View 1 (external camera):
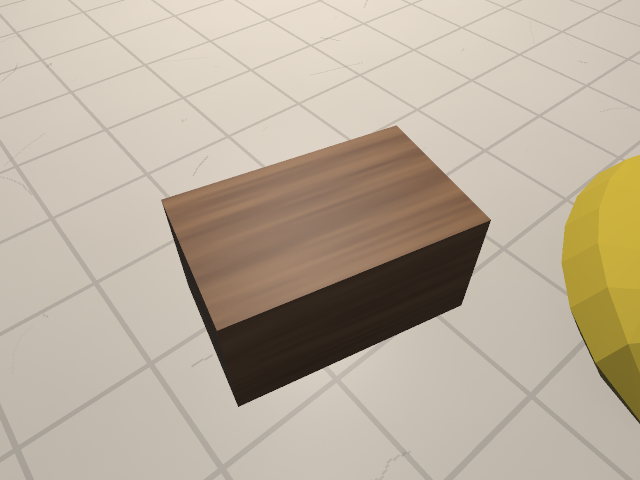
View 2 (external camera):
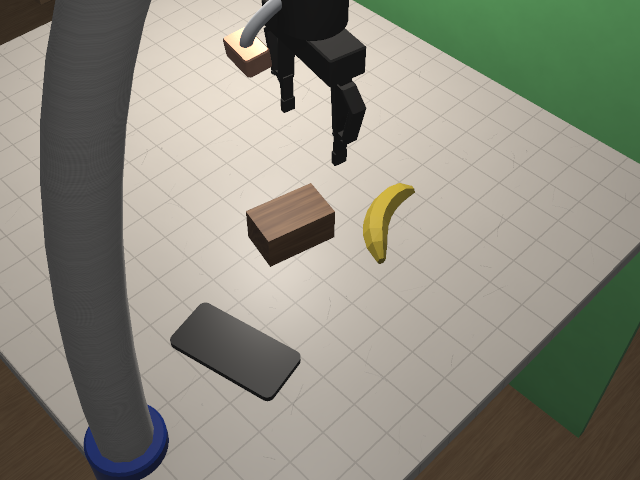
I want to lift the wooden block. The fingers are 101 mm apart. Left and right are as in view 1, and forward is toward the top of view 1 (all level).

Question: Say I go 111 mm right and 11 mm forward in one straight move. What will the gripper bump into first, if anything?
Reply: Nothing
